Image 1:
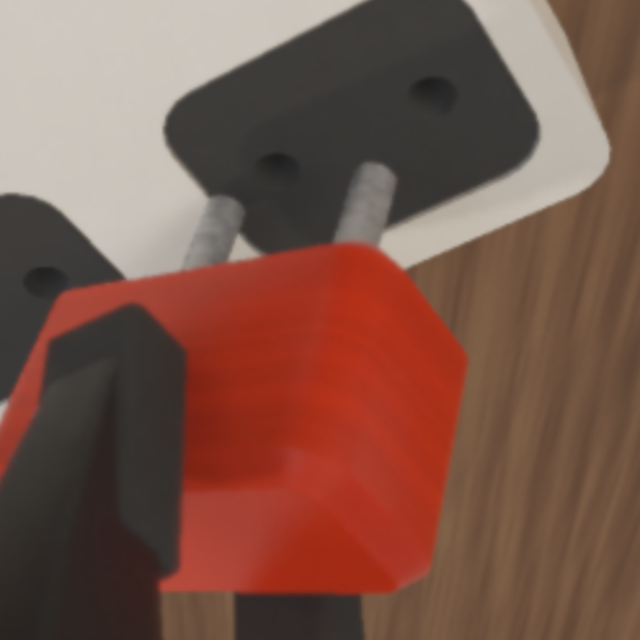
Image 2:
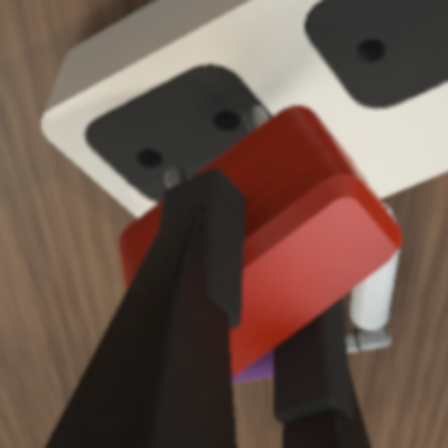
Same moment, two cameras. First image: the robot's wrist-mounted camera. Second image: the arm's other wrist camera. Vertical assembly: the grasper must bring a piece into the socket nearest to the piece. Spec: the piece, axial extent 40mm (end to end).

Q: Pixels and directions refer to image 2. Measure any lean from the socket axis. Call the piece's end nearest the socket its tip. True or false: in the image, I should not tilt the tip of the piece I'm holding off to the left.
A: True
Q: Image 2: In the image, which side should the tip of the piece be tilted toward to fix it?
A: Right
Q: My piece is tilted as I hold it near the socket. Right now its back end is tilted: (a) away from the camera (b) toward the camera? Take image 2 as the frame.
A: b
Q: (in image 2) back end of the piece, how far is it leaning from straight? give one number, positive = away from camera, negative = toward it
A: -12.1°
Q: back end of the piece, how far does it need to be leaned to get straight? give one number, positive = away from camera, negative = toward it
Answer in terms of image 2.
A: +12.1°
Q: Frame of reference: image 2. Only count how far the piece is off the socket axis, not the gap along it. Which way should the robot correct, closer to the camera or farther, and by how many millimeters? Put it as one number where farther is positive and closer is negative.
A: +4.4 mm
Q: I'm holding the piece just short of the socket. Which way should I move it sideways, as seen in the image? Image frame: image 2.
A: Left.
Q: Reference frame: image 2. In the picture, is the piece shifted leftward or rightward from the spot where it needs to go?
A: It's shifted rightward.
